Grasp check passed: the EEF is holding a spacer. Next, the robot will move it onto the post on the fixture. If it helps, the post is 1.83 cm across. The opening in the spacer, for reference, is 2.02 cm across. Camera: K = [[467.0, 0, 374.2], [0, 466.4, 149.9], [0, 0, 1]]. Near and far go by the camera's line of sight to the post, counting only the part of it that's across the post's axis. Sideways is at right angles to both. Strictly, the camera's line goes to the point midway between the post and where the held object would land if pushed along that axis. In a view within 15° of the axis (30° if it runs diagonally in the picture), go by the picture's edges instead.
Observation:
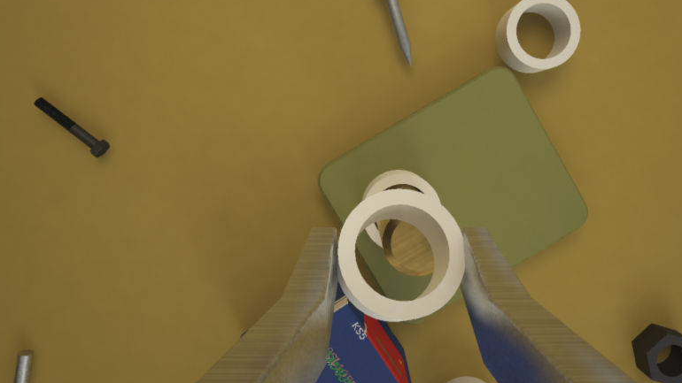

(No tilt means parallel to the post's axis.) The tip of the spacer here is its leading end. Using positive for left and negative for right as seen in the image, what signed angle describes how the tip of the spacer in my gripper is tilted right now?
13.3°
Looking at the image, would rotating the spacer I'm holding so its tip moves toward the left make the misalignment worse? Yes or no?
Yes
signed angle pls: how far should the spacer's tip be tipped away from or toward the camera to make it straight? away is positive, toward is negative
-21.3°
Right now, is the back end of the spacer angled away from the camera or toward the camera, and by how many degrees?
Toward the camera, 21.3 degrees
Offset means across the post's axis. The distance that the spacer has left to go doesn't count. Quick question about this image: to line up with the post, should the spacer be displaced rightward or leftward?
It should be displaced rightward.
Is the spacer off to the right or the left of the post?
It's off to the left.
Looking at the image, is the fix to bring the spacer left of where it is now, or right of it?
The fix is to bring it right.
